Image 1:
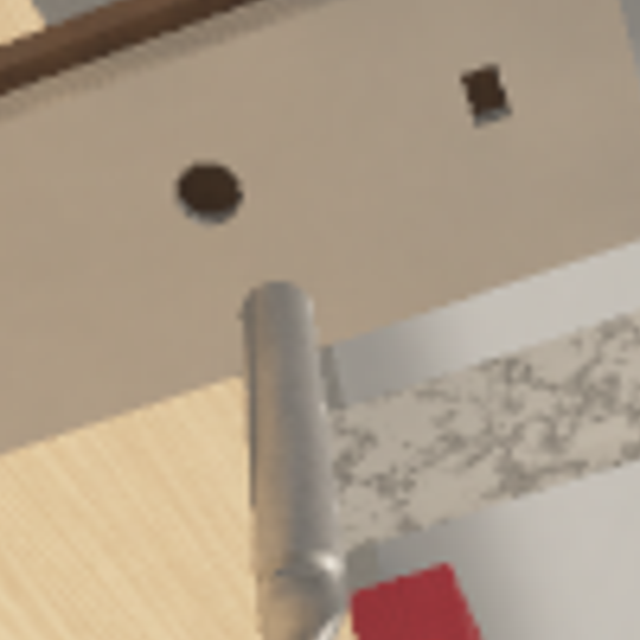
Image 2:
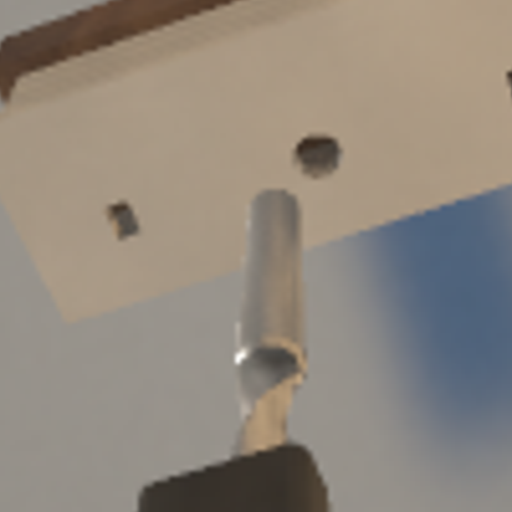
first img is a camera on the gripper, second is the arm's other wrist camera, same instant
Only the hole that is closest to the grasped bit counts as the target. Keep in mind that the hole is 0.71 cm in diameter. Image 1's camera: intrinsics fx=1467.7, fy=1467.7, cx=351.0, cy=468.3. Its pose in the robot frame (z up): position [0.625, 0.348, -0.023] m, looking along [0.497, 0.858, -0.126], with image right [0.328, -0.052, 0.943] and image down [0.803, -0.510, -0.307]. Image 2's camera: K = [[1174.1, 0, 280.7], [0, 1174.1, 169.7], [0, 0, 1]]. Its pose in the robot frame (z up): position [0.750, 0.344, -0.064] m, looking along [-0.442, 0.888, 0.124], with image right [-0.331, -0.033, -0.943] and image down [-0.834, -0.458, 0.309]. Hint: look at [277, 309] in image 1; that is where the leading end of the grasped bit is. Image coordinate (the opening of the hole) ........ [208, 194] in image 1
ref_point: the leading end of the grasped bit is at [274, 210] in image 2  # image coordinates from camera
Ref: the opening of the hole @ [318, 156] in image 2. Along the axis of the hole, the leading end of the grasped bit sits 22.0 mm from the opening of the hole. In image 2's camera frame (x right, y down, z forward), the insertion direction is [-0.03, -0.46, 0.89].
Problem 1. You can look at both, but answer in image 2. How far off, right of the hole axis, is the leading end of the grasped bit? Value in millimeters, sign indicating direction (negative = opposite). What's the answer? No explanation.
-6.7
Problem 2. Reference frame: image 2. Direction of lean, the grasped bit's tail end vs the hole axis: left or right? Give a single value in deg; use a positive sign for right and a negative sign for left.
-1
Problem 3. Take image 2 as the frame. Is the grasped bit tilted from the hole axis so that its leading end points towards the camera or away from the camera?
away
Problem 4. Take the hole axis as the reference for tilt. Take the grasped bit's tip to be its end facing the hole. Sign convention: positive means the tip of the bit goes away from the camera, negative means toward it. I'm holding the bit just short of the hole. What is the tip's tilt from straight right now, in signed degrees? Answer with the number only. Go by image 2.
7
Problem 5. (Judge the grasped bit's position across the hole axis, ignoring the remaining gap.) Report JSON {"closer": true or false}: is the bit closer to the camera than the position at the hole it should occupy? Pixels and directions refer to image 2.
{"closer": true}
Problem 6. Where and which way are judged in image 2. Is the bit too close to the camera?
Yes.
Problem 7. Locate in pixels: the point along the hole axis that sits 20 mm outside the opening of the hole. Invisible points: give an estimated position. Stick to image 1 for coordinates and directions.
[201, 268]
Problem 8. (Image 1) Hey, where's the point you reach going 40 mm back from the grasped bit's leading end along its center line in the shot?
[302, 593]
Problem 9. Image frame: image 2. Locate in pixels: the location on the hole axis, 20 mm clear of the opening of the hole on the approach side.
[327, 224]
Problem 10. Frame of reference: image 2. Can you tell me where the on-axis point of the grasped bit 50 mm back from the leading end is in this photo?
[270, 429]
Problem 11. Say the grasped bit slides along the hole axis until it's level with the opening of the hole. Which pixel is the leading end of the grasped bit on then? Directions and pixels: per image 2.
[270, 136]
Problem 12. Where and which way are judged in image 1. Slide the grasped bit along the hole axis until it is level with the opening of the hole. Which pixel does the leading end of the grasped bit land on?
[275, 223]
